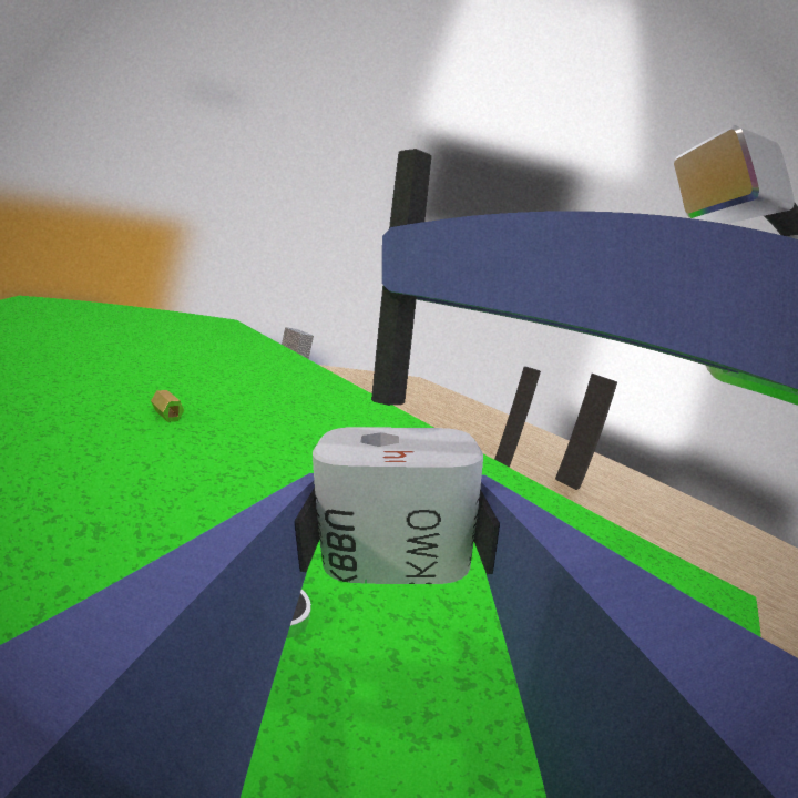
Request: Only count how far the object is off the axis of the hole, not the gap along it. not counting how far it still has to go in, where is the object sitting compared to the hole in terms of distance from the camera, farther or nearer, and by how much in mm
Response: farther, 2 mm
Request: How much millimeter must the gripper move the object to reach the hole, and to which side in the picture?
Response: 2 mm to the left
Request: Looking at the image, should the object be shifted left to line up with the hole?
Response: Yes
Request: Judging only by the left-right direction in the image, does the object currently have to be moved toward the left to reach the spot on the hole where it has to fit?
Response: Yes
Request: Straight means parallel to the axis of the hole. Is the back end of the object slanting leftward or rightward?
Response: It slants rightward.
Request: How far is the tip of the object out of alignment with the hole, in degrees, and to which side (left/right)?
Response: 5 degrees, left
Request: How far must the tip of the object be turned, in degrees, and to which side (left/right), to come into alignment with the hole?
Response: 5 degrees, right
